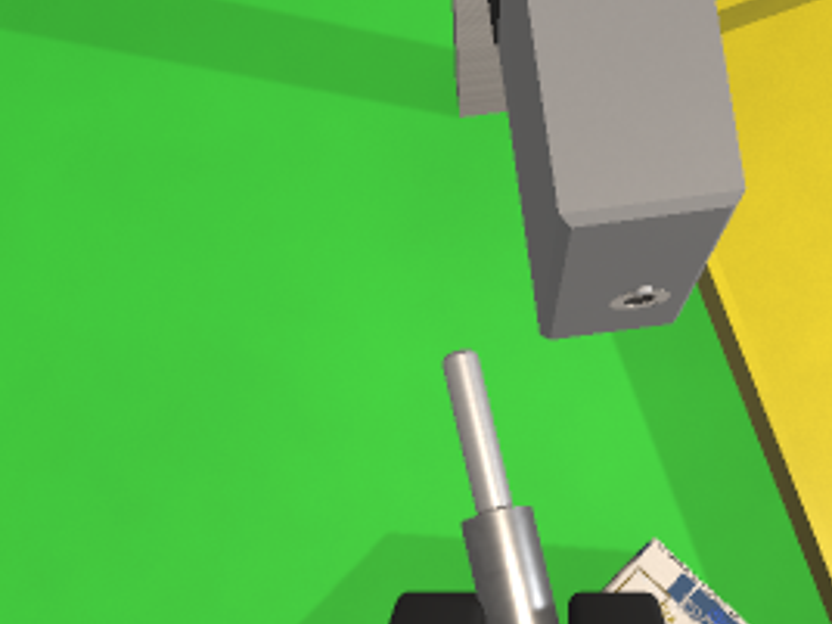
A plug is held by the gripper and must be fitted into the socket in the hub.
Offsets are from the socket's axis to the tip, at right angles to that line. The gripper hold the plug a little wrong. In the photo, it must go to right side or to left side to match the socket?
Right side
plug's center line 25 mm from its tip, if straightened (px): (490, 582)
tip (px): (458, 353)
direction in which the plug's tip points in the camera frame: [-0.22, -0.97, 0.11]
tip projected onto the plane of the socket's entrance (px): (443, 246)
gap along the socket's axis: 11.9 mm
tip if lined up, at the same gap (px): (653, 387)
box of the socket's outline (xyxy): [623, 294, 656, 304]
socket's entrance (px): (639, 299)
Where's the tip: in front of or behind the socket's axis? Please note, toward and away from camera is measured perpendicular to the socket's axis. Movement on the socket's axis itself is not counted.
in front
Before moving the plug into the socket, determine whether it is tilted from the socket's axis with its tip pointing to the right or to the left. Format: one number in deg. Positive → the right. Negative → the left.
-5
